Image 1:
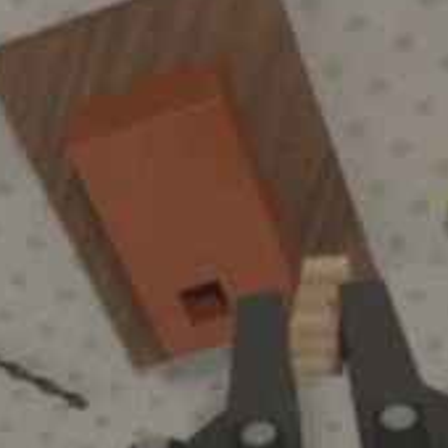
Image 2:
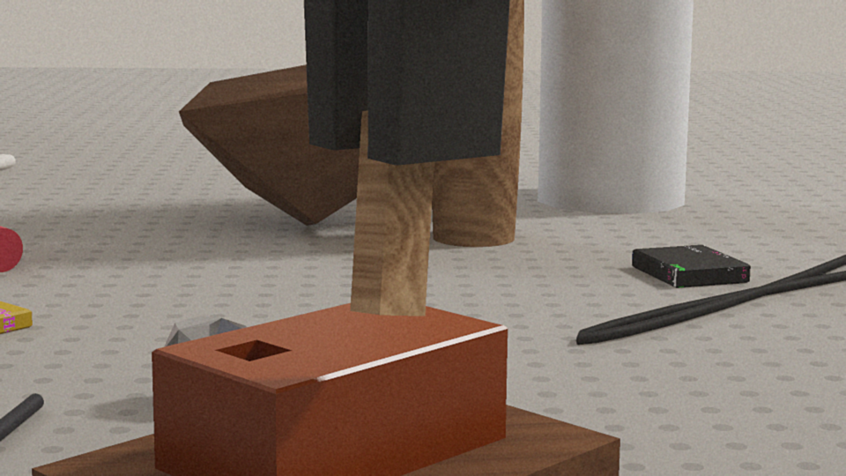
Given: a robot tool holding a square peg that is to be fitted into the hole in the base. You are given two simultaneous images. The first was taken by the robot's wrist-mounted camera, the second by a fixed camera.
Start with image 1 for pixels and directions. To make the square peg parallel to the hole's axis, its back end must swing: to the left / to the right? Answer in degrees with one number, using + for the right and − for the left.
9
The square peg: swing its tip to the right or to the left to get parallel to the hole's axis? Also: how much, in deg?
left, 9°
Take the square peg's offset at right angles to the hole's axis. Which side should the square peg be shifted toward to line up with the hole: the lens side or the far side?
the far side
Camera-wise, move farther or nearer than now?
Farther
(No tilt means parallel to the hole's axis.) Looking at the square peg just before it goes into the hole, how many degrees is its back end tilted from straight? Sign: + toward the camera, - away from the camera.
+9°
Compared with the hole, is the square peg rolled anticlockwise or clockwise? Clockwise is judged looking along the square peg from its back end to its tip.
clockwise
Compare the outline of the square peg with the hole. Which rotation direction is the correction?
Counterclockwise
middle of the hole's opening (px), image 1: [205, 303]
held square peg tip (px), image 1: [328, 276]
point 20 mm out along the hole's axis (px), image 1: [204, 362]
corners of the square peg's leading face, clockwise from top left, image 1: [304, 258], [348, 255], [352, 295], [309, 297]
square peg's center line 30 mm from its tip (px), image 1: [316, 351]
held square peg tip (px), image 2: [387, 313]
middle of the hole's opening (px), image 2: [253, 350]
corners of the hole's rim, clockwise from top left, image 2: [214, 350], [257, 339], [292, 350], [249, 361]
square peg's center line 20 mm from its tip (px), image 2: [395, 184]
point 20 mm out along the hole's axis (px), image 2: [251, 232]
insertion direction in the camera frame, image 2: [-0.01, 0.98, 0.21]
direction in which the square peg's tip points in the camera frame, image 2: [-0.06, 1.00, 0.00]
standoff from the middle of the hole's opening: 10.7 mm
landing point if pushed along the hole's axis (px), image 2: [387, 379]
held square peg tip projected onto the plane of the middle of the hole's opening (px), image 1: [324, 247]
